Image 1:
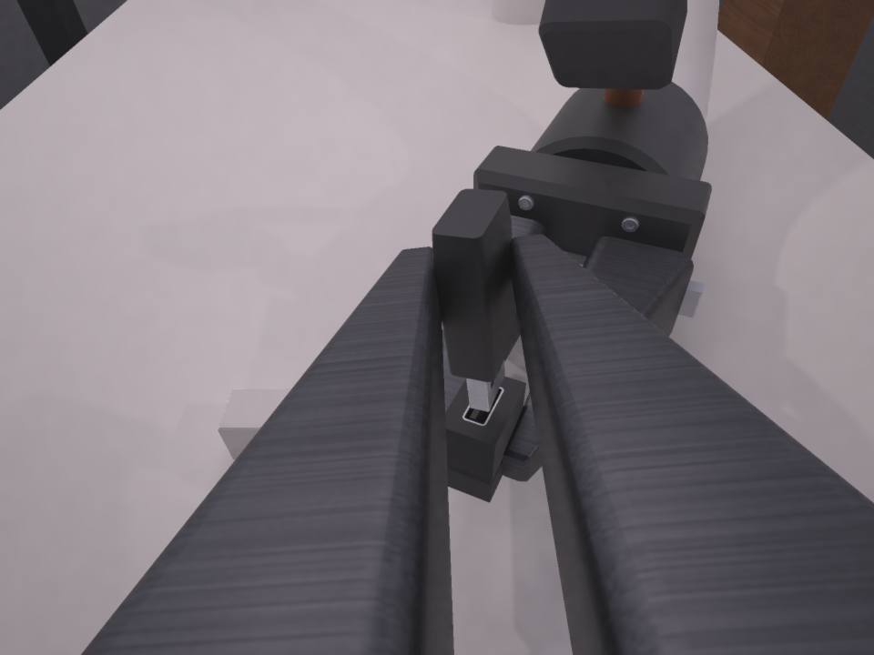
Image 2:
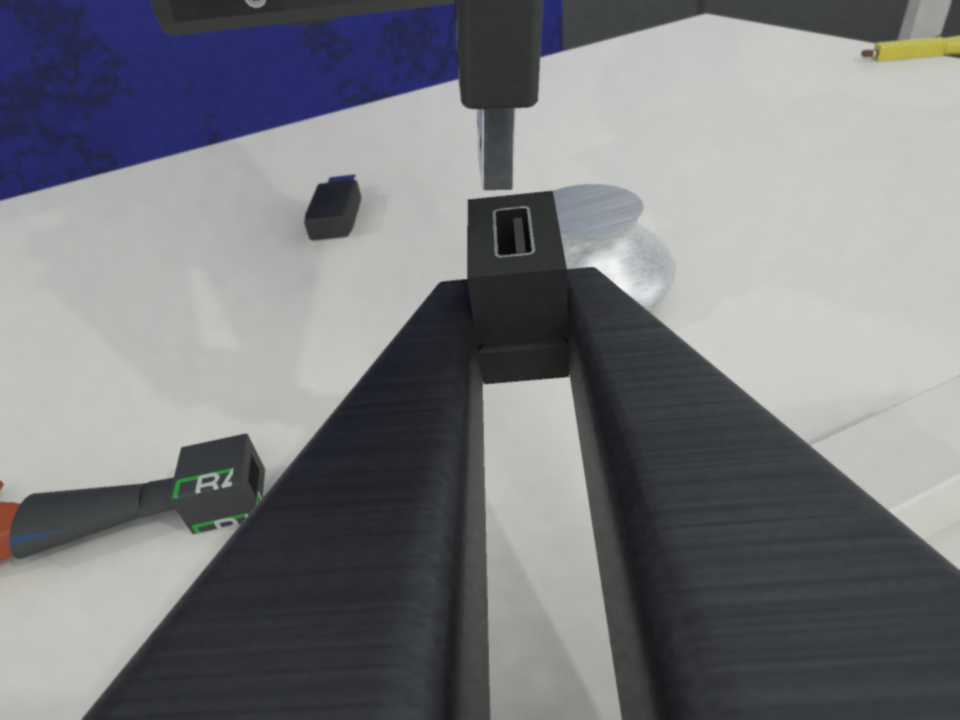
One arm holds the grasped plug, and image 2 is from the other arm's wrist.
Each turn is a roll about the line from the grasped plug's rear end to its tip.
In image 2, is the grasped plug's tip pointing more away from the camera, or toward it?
Away
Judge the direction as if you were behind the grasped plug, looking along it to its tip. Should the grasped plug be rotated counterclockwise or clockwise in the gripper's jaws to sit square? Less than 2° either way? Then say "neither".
Counterclockwise
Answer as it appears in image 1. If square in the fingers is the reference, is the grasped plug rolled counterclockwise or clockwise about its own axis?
Clockwise
